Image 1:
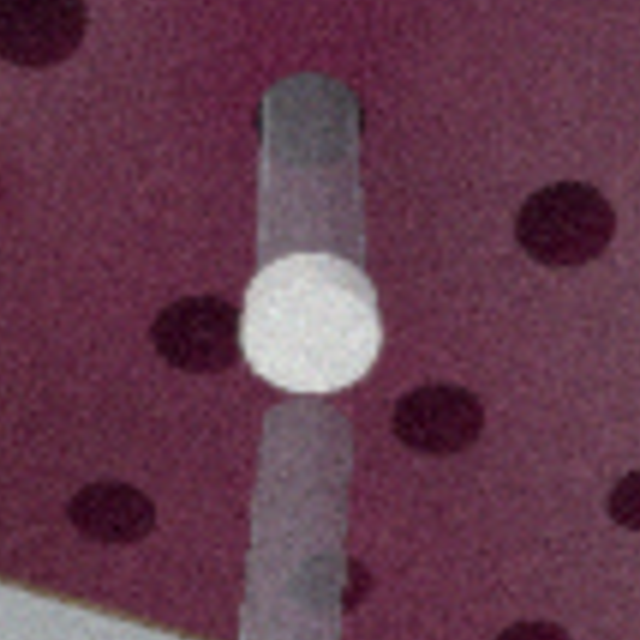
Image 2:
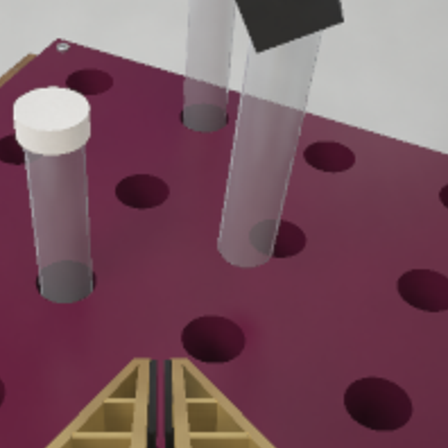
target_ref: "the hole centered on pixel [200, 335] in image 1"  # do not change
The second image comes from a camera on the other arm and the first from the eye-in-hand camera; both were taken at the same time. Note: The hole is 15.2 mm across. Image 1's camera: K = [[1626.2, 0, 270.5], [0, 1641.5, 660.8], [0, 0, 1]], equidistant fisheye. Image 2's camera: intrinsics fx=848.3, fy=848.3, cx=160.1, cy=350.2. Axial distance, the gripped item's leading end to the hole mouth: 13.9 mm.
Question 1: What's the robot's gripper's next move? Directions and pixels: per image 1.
Swing the gripped item's rear end 3° right and 2° closer to the camera, pivoting on its tip. Move the gripped item 16.4 mm left and 5.4 mm closer to the camera. Then push it straight in.
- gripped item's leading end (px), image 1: (307, 426)
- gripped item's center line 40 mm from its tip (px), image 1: (290, 635)
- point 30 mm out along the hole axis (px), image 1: (189, 467)
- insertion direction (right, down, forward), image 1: [0.02, -0.75, 0.66]
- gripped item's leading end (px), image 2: (244, 250)
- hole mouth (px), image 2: (213, 339)
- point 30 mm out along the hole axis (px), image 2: (223, 243)
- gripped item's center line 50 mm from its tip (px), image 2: (280, 64)
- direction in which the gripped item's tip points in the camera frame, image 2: [-0.05, 0.61, 0.79]
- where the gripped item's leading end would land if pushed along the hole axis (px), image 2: (239, 291)
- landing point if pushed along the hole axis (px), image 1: (307, 367)
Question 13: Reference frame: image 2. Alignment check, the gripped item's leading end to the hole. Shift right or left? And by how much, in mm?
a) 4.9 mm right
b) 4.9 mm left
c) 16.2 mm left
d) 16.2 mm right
b
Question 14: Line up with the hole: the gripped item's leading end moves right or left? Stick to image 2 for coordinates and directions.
left
